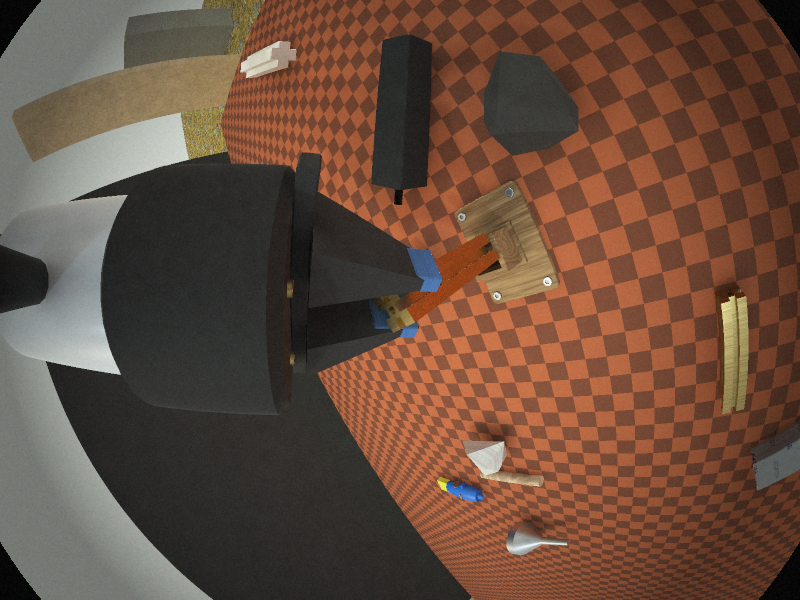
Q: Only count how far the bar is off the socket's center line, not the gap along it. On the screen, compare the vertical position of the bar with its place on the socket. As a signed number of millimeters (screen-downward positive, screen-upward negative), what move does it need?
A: +3.8 mm
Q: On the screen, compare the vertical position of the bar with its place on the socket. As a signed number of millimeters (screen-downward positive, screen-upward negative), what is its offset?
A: -3.8 mm
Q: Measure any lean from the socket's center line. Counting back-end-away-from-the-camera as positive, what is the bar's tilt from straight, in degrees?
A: 2.3 degrees
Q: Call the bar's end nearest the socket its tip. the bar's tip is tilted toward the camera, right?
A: yes
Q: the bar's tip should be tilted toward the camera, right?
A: no
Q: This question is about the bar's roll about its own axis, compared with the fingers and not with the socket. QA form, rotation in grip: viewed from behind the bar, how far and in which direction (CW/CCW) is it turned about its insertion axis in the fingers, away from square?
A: 26.5° CW
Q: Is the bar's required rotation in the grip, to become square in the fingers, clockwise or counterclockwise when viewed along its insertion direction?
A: Counterclockwise
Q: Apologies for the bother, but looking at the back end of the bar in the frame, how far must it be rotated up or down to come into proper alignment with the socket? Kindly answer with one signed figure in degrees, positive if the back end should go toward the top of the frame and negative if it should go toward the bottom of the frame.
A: +2.9°
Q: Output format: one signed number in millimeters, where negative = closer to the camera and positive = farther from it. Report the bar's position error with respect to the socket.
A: -2.2
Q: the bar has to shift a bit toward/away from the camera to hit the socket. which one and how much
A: away, 2.2 mm
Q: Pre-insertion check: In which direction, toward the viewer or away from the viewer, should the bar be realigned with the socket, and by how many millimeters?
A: Away from the viewer, 2.2 mm
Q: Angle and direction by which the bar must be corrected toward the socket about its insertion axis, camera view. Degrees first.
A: 7.6° clockwise
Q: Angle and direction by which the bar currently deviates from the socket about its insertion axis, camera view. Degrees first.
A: 7.6° counterclockwise
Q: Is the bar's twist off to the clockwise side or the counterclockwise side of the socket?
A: counterclockwise
